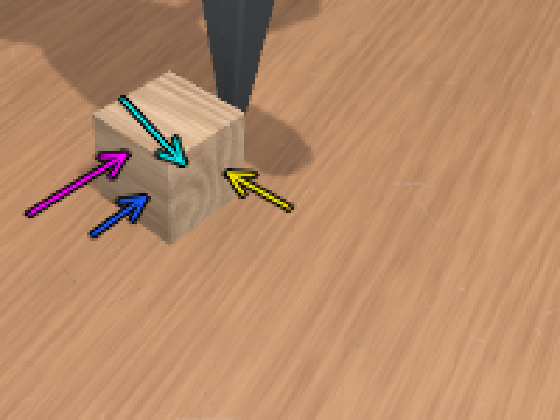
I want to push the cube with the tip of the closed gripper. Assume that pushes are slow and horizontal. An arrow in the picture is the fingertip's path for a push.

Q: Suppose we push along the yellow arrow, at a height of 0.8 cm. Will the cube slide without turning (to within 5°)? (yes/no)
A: no
